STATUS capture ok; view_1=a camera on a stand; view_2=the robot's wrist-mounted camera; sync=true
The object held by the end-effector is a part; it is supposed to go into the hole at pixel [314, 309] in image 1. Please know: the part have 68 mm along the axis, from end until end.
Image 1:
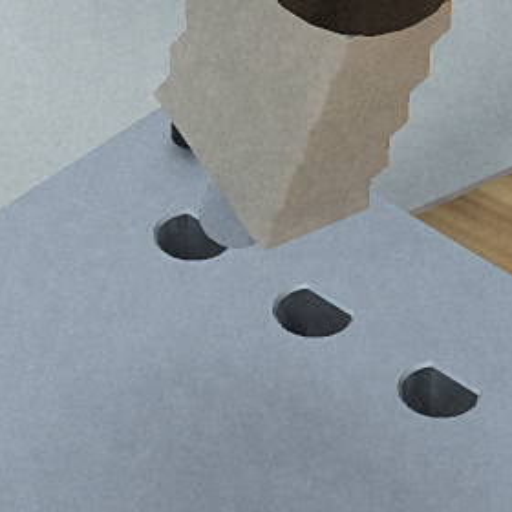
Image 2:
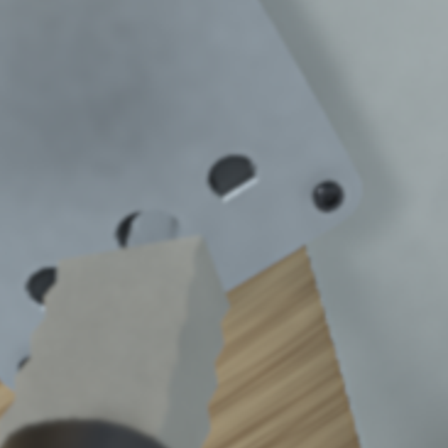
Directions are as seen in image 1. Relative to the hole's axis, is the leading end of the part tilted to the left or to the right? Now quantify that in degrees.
13 deg left
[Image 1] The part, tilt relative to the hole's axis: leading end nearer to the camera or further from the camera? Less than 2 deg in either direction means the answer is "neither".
Further
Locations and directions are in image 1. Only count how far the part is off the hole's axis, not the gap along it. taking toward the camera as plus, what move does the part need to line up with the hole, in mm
-1.5 mm
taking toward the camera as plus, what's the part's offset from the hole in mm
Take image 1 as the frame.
+1.5 mm
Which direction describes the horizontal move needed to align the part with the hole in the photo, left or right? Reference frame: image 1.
Right
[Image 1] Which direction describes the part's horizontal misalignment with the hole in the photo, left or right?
Left
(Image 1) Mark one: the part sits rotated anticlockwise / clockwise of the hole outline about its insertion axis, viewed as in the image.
clockwise
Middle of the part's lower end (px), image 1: (233, 219)
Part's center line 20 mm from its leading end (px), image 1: (286, 85)
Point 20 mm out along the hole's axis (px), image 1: (319, 138)
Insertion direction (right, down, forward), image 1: [0.02, 0.69, 0.72]
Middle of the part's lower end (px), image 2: (157, 229)
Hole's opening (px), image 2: (140, 234)
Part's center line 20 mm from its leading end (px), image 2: (129, 339)
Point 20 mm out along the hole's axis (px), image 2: (161, 314)
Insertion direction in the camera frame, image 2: [-0.03, -0.40, 0.92]
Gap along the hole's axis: 11.8 mm
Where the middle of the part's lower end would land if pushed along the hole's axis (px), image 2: (144, 187)
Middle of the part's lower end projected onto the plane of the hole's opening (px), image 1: (231, 319)
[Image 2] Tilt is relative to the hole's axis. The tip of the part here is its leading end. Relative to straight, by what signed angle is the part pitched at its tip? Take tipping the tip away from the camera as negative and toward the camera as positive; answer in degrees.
+5°
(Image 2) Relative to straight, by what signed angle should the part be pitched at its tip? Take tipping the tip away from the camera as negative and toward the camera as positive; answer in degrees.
-5°
